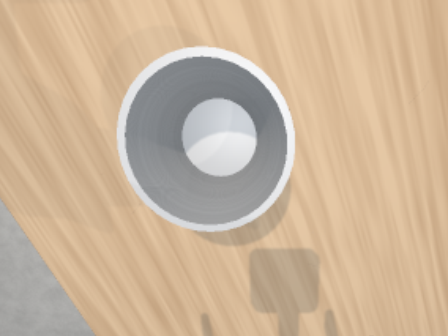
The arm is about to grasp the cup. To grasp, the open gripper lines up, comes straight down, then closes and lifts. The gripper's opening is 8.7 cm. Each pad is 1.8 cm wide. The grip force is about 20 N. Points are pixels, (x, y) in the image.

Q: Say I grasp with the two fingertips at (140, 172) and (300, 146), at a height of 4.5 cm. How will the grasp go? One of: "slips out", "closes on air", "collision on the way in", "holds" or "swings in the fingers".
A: holds
